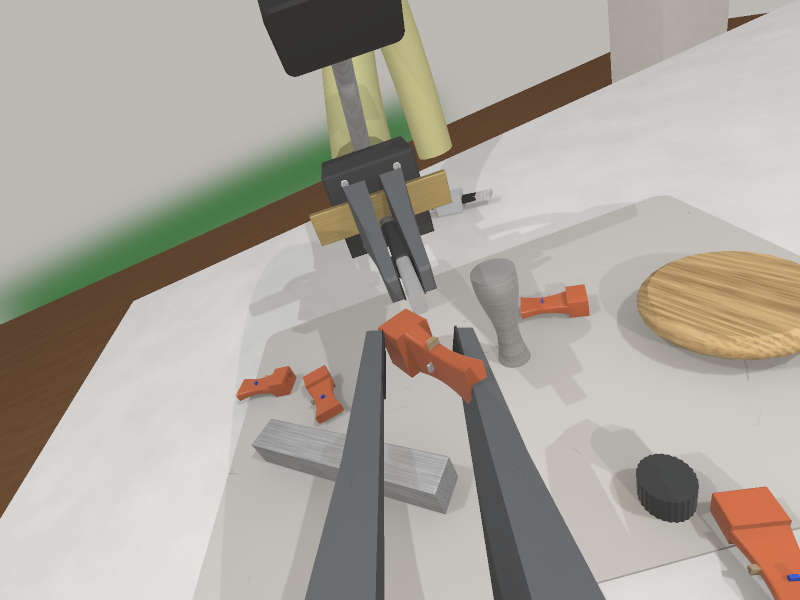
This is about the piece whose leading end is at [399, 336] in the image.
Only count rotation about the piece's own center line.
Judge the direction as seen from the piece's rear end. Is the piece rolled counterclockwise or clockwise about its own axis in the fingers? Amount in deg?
Counterclockwise, 20°

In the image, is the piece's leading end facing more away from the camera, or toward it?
Away

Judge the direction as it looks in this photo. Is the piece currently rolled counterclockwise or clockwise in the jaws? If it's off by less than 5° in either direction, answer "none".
Counterclockwise

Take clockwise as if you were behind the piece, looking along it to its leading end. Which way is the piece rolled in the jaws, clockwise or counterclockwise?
Counterclockwise

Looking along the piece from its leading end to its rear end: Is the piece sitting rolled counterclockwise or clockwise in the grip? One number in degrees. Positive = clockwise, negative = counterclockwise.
20
